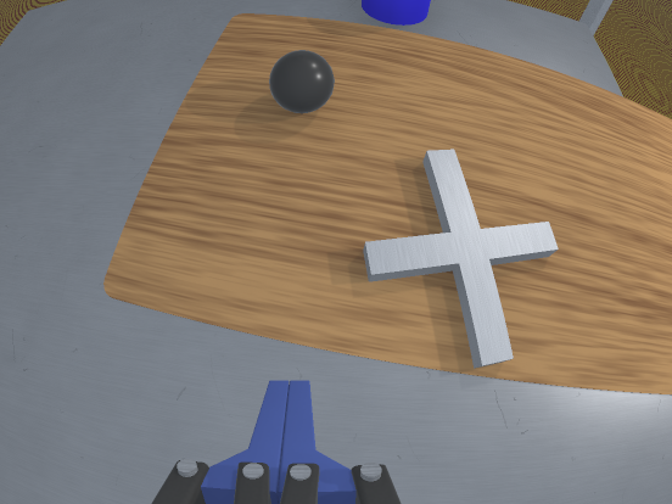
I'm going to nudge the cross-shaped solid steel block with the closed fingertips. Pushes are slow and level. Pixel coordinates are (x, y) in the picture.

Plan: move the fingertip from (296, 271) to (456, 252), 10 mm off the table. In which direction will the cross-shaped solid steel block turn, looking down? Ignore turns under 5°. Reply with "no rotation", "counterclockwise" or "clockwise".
no rotation
